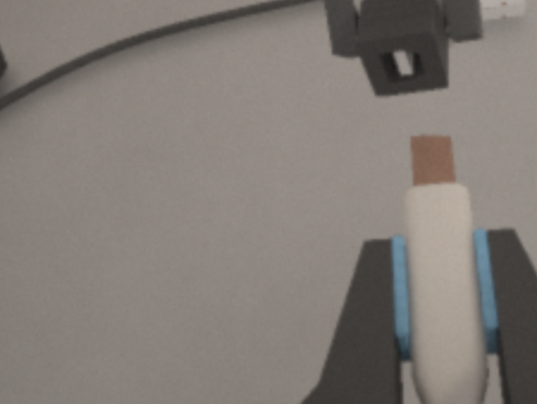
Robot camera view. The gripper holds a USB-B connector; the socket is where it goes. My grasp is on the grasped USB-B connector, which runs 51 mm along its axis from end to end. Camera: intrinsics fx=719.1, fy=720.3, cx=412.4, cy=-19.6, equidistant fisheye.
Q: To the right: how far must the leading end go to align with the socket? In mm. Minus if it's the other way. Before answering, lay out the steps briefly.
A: Leading end at (431, 147), socket at (402, 66)
Gap along the axis ≈ 17.4 mm
Pushed straight in, it lands at (433, 78)
Its miss has a component of 30.8 px to the right
Scale that way ≈ 5.06 px/mm
Offset = 30.8 / 5.06 = 6.1 mm
Answer: -6.1
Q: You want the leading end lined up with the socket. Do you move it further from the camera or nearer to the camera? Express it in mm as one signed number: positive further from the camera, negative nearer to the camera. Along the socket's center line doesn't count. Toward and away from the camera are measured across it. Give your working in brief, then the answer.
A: Leading end at (431, 147), socket at (402, 66)
Gap along the axis ≈ 17.4 mm
Pushed straight in, it lands at (433, 78)
Its miss has a component of 10.6 px further from the camera
Scale that way ≈ 3.48 px/mm
Offset = 10.6 / 3.48 = 3.0 mm
Answer: -3.0
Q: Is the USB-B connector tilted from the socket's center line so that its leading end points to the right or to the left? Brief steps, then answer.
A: Leading end at (431, 147)
30 mm back along its center line: (444, 296)
If it were straight, that would be at (427, 294)
The difference has a component of 16.5 px to the right
At about 6.35 px/mm, that's 16.5 / 6.35 = 2.6 mm
Its tail end leans asin(2.6 / 30) = 5° that way, so its leading end points to the left
Answer: Left
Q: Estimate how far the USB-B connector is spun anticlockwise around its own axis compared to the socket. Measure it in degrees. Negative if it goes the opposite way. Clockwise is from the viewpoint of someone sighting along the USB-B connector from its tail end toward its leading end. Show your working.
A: Across its leading end, its midline runs from (411, 148) to (451, 145)
Matched to the socket, that would run from (412, 150) to (451, 143)
So it's rolled about 10° clockwise
Answer: -10
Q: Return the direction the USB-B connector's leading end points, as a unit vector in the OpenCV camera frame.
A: [-0.05, -0.64, 0.76]
